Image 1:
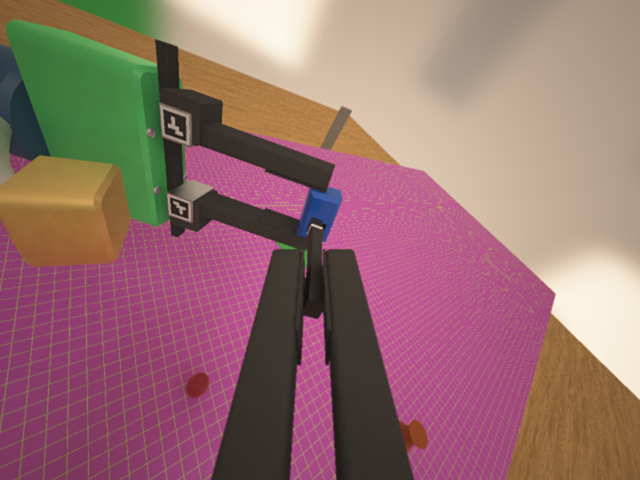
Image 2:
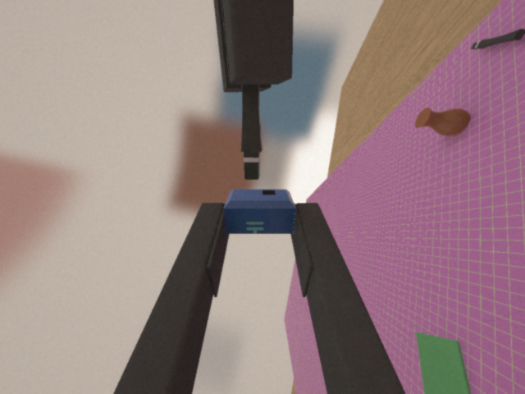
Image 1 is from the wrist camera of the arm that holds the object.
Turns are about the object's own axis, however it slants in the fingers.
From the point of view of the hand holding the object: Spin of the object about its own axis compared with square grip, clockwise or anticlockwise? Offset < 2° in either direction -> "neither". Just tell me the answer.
Clockwise
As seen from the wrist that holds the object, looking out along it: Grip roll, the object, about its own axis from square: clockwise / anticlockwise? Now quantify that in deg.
Clockwise, 22°
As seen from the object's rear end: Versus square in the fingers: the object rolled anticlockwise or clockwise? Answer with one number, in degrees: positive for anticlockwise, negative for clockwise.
-22
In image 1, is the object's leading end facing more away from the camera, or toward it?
Away
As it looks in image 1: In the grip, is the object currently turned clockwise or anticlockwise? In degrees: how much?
Clockwise, 22°
